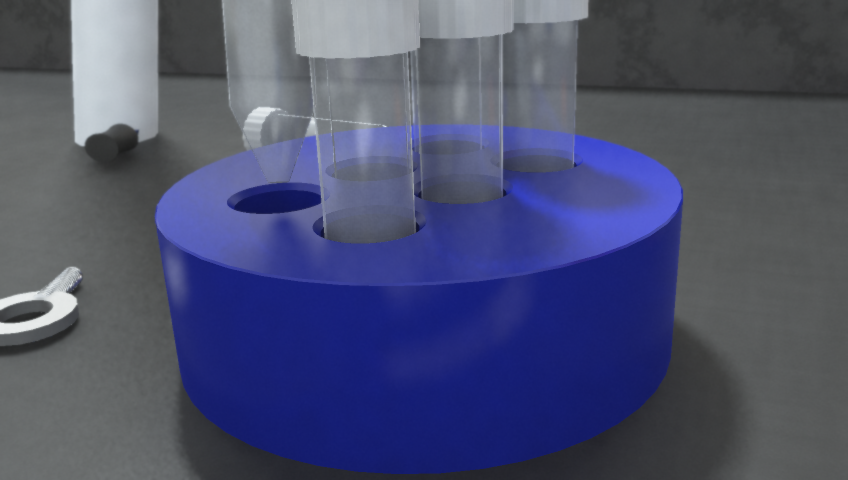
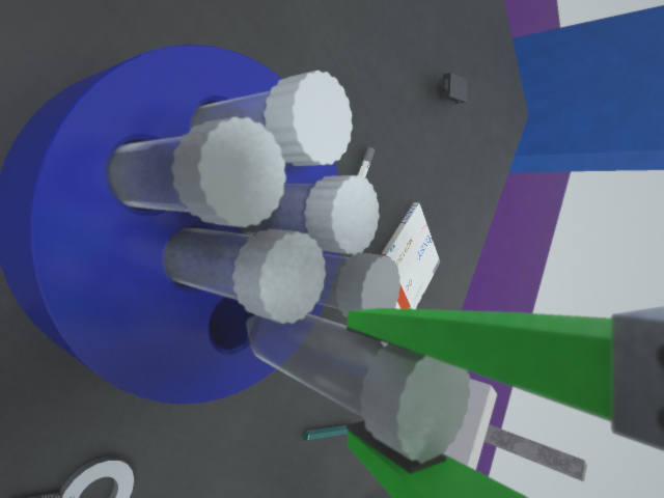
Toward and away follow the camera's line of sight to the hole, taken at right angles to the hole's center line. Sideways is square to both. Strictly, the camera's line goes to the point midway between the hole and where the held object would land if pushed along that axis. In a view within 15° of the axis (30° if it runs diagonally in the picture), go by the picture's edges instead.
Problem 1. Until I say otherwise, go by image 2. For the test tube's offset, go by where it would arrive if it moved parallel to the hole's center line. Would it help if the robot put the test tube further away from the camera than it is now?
No
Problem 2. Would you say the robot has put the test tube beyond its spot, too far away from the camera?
Yes
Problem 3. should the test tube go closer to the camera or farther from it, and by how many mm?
closer to the camera, 4 mm
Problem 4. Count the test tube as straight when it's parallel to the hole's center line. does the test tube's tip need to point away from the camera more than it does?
no
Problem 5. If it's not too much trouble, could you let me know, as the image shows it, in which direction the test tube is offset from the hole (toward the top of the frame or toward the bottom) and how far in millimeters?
Toward the top of the frame, 2 mm
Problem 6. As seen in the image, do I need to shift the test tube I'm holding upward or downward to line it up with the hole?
downward
